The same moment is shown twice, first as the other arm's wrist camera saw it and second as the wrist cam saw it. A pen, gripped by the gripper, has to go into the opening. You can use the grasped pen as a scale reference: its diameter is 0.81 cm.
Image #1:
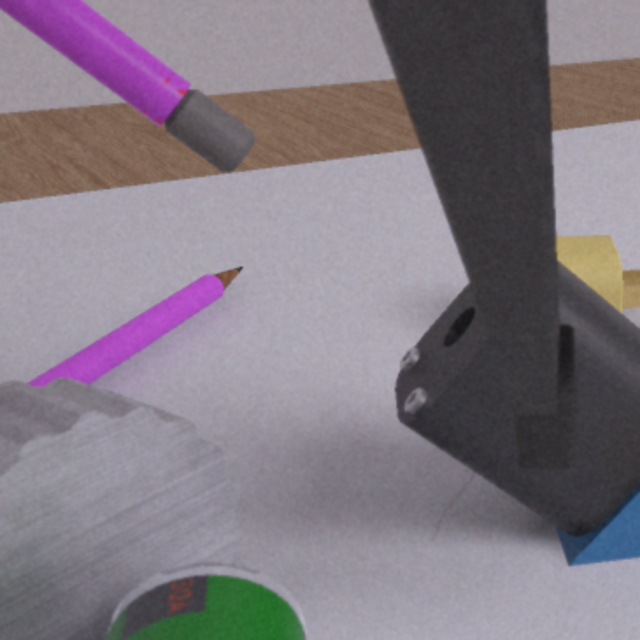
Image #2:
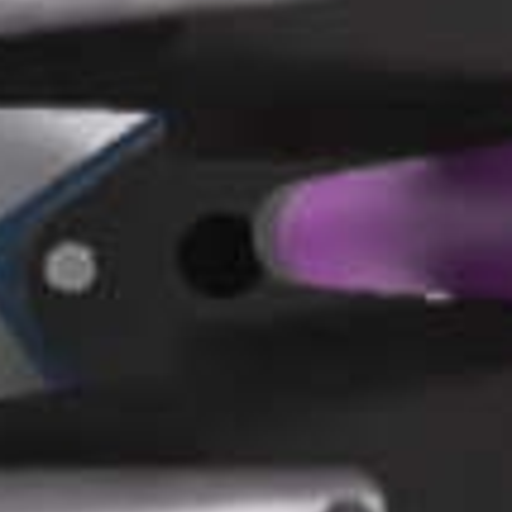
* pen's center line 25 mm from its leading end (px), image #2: (370, 229)
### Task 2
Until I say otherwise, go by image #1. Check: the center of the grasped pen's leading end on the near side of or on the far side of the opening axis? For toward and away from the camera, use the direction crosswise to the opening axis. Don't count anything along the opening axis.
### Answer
far side
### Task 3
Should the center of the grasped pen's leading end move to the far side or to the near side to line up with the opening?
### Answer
near side
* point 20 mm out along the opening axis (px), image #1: (367, 258)
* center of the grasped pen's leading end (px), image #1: (243, 156)
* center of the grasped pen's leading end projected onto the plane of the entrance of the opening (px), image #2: (220, 238)
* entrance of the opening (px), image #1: (459, 326)
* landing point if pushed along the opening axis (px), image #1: (461, 320)
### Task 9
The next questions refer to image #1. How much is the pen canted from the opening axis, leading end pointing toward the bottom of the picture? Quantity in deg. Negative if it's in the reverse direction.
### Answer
0
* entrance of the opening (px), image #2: (221, 255)
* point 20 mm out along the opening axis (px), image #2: (254, 255)
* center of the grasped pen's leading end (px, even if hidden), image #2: (302, 233)
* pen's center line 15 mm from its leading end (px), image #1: (157, 91)
